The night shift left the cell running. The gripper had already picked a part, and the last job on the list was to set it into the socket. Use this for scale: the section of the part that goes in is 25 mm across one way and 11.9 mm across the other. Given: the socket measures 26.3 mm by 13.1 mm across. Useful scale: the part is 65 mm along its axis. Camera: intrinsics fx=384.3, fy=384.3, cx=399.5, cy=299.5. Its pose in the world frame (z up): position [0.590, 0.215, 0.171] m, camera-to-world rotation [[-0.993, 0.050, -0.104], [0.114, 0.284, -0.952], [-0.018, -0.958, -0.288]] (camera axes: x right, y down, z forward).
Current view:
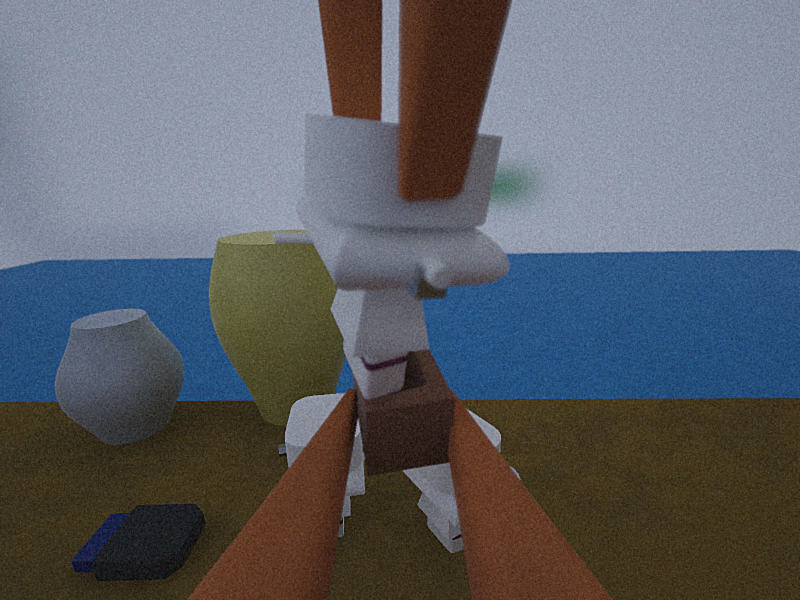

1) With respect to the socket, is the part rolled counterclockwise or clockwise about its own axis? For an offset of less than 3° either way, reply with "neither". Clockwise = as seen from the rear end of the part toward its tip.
Counterclockwise
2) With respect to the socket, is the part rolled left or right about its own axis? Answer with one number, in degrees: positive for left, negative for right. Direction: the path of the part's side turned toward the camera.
-9
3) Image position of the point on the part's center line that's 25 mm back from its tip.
[380, 290]
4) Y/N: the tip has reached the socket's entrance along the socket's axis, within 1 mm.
Yes
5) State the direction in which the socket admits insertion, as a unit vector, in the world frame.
[0.02, -0.15, -0.99]
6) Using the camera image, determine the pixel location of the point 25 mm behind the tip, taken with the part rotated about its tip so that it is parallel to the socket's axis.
[370, 290]
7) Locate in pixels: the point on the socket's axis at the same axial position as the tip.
[397, 361]
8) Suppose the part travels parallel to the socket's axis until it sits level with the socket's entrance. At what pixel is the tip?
[372, 372]
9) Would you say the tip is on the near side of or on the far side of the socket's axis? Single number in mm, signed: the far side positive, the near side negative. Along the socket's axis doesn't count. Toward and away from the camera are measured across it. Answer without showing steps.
-4.5
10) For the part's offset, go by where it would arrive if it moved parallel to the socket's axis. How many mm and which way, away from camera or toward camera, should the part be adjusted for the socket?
4.5 mm away from the camera.
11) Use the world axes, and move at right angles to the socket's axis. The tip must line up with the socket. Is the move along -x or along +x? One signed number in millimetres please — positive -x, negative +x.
7.6
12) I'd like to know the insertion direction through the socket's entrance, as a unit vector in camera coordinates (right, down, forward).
[-0.01, 0.90, 0.43]
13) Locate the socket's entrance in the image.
[397, 363]
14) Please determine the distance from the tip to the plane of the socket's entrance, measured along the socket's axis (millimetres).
0.8 mm
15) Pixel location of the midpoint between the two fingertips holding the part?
[387, 179]
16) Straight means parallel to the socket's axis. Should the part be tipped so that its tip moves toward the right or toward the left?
Its tip should move toward the right.
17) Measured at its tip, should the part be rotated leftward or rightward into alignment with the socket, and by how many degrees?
Rightward, 5°
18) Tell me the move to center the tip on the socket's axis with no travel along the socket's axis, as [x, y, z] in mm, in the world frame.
[-7.6, -3.9, 0.5]
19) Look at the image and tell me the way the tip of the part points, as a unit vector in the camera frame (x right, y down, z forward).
[-0.11, 0.91, 0.41]
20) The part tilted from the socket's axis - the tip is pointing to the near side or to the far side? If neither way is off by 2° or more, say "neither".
neither
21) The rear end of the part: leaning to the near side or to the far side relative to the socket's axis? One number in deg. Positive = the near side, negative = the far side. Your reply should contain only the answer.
-1
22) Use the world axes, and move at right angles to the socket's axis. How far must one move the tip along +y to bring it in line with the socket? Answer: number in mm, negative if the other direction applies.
-3.9
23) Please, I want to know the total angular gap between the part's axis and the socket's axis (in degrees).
6°
